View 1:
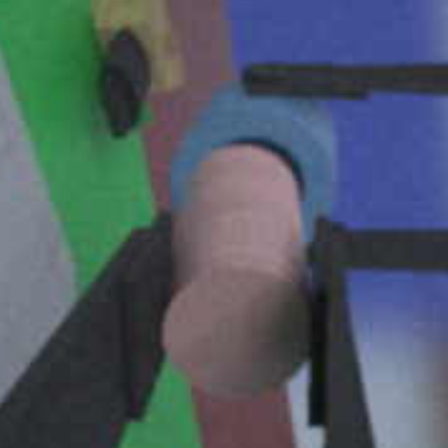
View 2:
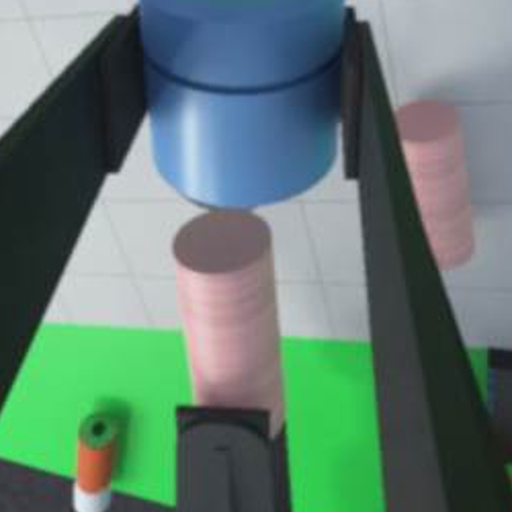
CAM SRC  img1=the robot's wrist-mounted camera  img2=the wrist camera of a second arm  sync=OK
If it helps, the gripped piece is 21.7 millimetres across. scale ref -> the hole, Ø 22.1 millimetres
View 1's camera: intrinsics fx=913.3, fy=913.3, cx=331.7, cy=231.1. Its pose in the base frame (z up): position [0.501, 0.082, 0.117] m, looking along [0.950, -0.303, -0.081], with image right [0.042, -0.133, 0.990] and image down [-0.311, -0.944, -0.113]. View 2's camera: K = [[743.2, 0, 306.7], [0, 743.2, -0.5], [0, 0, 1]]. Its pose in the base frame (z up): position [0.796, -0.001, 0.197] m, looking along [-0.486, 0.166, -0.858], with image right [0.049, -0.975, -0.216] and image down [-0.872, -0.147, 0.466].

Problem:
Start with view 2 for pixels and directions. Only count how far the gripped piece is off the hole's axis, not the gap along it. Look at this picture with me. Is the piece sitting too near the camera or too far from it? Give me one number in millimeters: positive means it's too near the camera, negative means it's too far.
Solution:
-1 mm
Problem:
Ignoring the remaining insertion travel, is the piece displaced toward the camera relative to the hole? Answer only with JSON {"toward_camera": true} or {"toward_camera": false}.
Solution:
{"toward_camera": false}
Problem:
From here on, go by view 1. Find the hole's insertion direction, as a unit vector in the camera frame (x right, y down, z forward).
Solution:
[0.00, -0.34, 0.94]
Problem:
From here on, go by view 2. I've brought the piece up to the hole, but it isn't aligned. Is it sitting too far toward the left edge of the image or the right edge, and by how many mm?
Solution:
The left edge, 6 mm
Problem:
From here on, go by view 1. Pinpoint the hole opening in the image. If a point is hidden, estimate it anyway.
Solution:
(253, 186)
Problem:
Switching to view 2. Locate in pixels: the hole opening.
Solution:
(246, 144)
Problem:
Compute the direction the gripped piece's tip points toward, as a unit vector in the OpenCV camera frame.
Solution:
[-0.05, -0.93, -0.37]
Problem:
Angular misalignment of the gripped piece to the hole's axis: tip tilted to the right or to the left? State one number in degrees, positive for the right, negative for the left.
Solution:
-4
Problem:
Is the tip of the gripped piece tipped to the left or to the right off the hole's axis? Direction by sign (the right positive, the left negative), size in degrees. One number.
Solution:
-4
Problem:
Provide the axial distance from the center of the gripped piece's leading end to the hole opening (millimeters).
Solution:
26 mm
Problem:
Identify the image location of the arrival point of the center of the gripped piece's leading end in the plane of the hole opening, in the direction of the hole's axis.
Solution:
(218, 143)
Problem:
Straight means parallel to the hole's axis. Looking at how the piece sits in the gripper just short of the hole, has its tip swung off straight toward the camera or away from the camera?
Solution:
Its tip has swung 6° away from the camera.
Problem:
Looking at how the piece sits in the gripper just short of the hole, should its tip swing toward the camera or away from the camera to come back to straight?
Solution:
Its tip should swing 6° toward the camera.
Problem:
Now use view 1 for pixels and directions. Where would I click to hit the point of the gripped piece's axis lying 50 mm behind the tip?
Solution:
(239, 329)
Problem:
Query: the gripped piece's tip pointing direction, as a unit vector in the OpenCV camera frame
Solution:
[-0.08, -0.41, 0.91]
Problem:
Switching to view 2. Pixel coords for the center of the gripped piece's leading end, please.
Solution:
(222, 239)
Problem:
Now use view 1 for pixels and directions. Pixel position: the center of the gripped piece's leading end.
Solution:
(242, 198)
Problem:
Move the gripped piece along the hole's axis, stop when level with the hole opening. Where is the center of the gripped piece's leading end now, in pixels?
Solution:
(253, 162)
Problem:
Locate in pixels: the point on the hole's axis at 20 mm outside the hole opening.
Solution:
(244, 215)
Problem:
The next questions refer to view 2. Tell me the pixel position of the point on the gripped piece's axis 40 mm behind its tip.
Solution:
(238, 375)
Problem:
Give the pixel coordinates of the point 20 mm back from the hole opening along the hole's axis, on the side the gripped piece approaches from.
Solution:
(247, 219)
